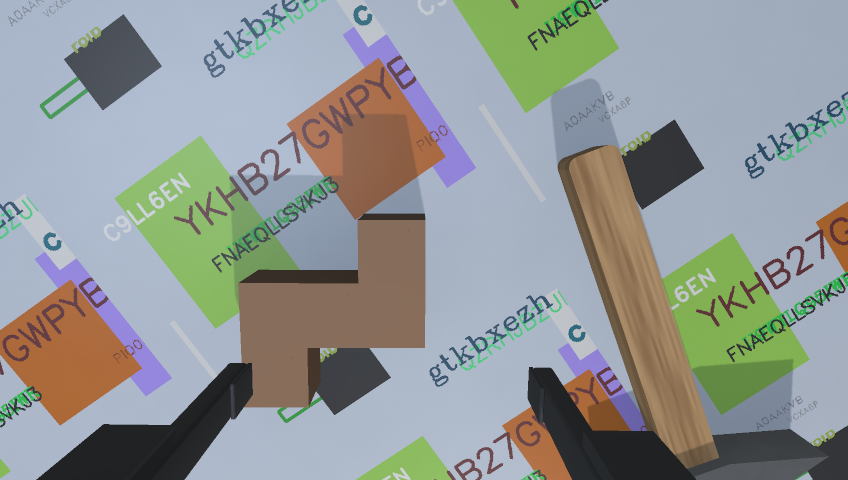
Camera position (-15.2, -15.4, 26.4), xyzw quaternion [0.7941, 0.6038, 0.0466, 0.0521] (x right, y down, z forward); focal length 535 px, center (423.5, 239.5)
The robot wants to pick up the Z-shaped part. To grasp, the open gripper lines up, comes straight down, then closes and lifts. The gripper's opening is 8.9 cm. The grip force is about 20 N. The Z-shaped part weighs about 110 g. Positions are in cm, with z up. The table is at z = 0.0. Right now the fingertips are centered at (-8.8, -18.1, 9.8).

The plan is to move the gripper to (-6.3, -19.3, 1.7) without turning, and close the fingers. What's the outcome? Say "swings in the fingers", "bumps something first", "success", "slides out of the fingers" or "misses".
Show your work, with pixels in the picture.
Open fingertips: (296, 365) and (482, 368)
Their height above the table: 1.7 cm
Way in: a finger hits the Z-shaped part at (290, 386).
Answer: bumps something first

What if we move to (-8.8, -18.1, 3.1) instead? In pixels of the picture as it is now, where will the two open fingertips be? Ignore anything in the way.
(298, 319) and (497, 322)

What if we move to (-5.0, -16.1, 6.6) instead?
(357, 422) and (584, 425)

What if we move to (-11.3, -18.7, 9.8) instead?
(210, 309) and (491, 314)
